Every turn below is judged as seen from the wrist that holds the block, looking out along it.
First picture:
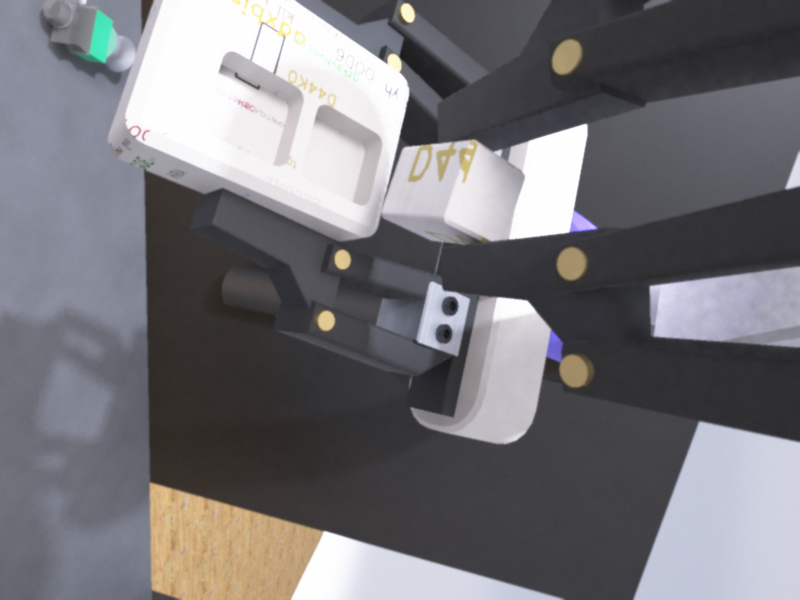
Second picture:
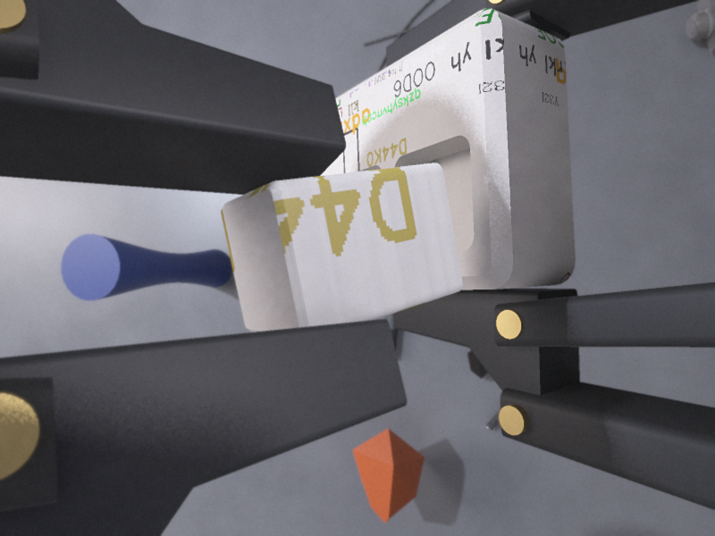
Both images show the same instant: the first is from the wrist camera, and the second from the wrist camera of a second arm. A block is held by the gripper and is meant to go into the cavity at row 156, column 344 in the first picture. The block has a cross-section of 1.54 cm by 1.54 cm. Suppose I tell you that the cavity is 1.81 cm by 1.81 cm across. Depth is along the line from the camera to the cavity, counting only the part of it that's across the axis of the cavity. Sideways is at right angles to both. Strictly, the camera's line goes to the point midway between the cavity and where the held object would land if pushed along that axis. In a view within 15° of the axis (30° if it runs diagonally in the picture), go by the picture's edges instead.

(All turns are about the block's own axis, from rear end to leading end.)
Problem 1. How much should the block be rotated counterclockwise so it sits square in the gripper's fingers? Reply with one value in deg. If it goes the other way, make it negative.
18

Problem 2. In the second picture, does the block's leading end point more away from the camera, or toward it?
away
